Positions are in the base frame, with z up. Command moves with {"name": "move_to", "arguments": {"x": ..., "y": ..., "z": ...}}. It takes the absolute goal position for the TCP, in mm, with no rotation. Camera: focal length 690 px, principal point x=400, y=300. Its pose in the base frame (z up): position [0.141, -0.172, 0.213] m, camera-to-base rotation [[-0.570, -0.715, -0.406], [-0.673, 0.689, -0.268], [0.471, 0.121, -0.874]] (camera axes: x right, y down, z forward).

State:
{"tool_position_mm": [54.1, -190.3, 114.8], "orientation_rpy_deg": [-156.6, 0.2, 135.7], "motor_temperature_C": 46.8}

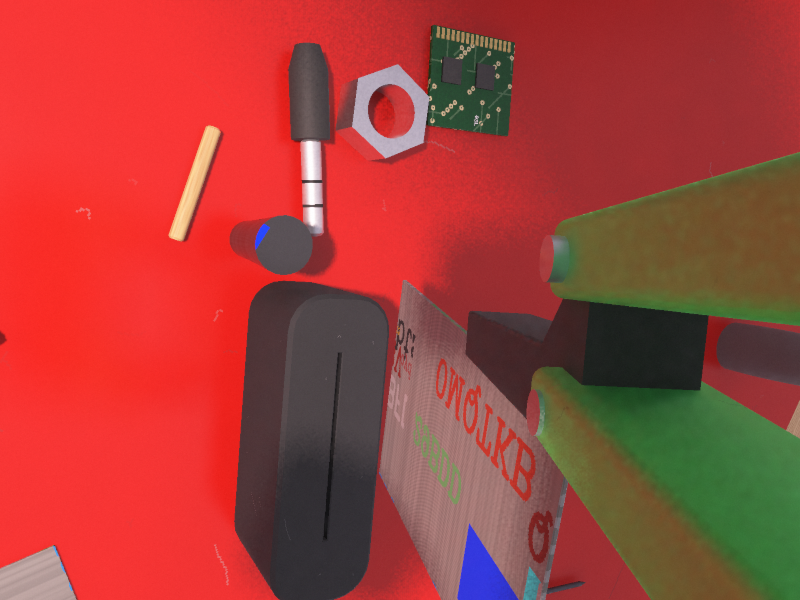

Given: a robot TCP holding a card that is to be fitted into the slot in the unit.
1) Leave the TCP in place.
{"name": "move_to", "arguments": {"x": 54.1, "y": -190.3, "z": 114.8}}
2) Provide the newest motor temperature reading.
46.8 C
